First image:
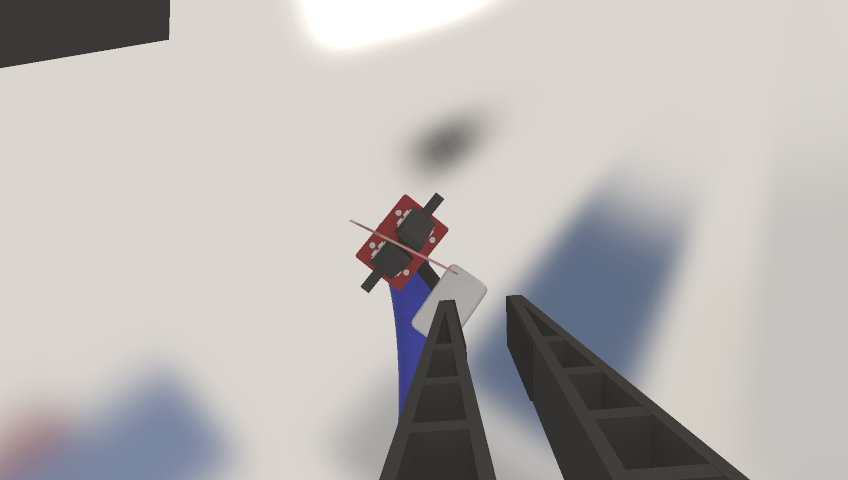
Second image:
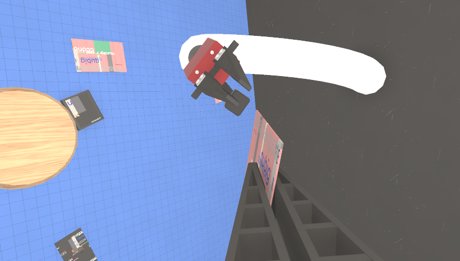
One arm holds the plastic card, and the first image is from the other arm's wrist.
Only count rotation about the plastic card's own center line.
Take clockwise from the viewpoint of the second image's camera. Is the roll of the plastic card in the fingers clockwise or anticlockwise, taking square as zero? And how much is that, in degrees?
Clockwise, 12°

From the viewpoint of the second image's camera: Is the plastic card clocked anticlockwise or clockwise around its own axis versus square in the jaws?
Clockwise

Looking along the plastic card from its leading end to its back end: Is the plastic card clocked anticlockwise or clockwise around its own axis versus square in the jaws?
Anticlockwise

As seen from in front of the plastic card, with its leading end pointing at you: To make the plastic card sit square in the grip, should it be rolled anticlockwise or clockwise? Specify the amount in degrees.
Clockwise, 12°
